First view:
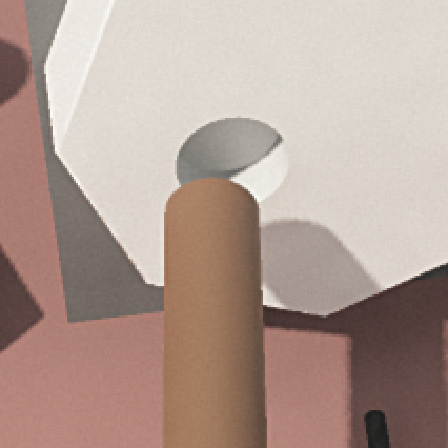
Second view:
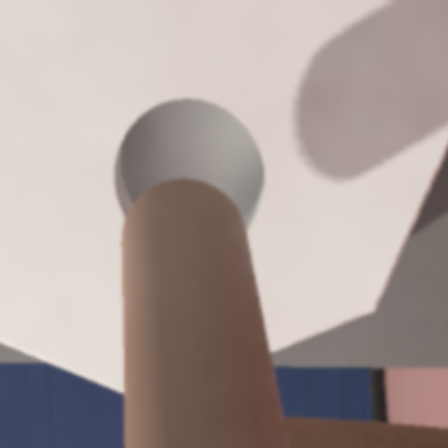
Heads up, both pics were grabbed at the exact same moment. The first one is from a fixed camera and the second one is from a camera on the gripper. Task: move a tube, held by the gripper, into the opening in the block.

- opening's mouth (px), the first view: (232, 163)
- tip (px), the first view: (212, 212)
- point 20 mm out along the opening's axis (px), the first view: (247, 233)
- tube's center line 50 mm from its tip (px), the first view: (214, 426)
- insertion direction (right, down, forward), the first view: [-0.17, -0.66, 0.73]
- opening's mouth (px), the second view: (189, 180)
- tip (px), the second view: (184, 243)
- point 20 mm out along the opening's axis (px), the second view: (183, 211)
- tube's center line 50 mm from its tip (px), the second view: (202, 406)
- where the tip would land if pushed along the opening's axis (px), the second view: (189, 221)
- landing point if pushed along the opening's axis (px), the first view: (203, 166)

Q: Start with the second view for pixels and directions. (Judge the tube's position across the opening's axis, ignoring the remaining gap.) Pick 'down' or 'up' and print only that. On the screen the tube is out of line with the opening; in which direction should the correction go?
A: up

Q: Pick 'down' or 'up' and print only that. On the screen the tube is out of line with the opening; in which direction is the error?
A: down

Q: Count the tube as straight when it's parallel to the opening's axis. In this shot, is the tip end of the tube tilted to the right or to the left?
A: It's tilted to the left.

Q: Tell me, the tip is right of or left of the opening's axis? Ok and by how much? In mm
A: left, 0.3 mm

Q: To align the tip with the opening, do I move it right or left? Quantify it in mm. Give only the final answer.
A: right, 0.3 mm

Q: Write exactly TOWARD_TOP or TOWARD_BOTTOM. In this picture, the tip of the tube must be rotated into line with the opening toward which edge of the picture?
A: TOWARD_BOTTOM

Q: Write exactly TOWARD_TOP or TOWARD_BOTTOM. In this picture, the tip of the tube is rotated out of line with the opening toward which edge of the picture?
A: TOWARD_TOP

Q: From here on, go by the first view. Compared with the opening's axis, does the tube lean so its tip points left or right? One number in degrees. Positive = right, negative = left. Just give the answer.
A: +7
